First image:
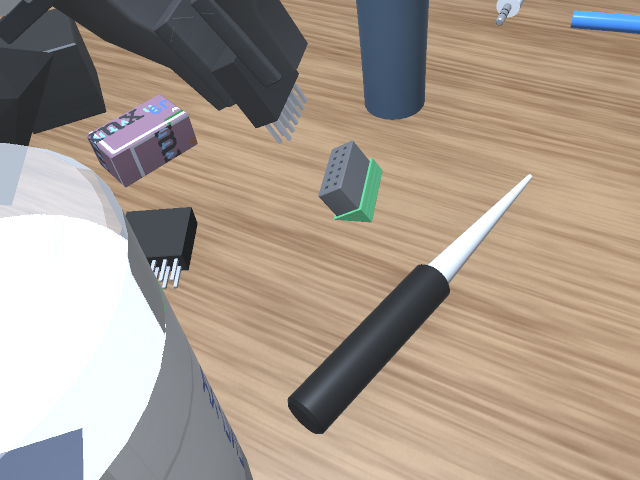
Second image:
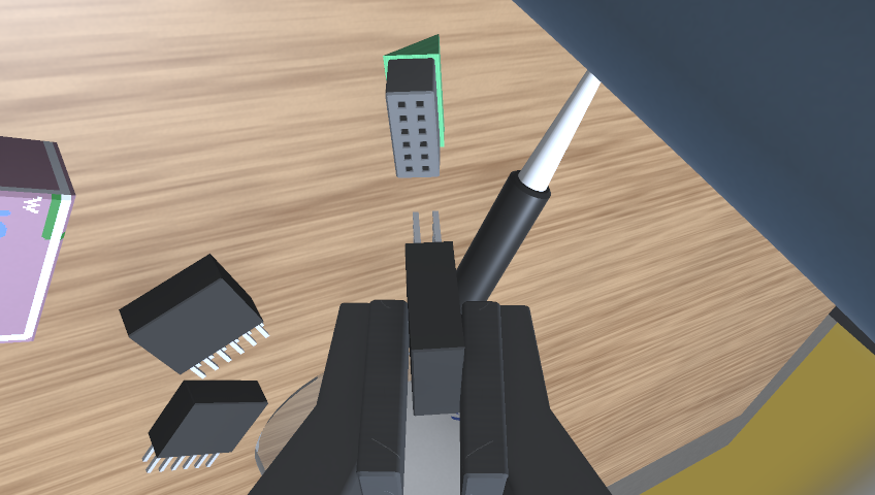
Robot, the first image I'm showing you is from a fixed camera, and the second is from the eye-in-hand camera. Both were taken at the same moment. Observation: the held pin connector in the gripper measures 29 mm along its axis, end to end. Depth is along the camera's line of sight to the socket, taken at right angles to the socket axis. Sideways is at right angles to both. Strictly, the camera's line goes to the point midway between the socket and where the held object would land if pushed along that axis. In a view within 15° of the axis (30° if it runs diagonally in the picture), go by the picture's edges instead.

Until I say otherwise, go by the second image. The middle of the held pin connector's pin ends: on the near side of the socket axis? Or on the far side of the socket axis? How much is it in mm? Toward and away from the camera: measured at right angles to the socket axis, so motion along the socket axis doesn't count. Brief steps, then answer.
The second image: tip at [425, 244], socket at [413, 138]
The first image: tip at [293, 121], socket at [335, 167]
Let g be the gap along the axis, d the offset away from the second image's camera, and s the offset to the right in the second image
s ≈ 3.0 mm
In the second image it looks 19.3 mm out along the axis: 0.68 g + 0.73 d - 0.01 s = 19.3
In the first image it looks 18.5 mm out along the axis: 0.89 g - 0.35 d - 0.3 s = 18.5
Solving: g = 23.6 mm, d = 4.5 mm
Final answer: Far side, 4.5 mm

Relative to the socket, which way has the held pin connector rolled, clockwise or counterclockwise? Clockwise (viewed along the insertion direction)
Clockwise

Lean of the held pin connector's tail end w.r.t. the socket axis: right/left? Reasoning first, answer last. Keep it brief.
Tip at [425, 244]
20 mm back along its center line: [433, 336]
If it were straight, that would be at [422, 337]
The difference has a component of 10.4 px right
At about 5.94 px/mm, that's 10.4 / 5.94 = 1.8 mm
Its tail end leans asin(1.8 / 20) = 5° that way, so its tip points left
Final answer: Right

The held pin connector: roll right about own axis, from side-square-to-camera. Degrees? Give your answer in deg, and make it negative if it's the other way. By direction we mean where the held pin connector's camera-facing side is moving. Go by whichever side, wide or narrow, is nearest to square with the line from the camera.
+3

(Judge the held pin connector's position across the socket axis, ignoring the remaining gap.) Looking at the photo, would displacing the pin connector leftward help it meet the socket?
Yes
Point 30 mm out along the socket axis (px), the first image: [277, 100]
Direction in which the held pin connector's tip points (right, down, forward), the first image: [0.52, 0.63, 0.57]
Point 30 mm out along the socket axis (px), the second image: [408, 256]
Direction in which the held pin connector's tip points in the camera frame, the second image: [-0.07, -0.78, 0.62]
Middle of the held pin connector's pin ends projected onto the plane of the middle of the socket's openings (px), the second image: [428, 154]
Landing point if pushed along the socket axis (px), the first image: [339, 174]
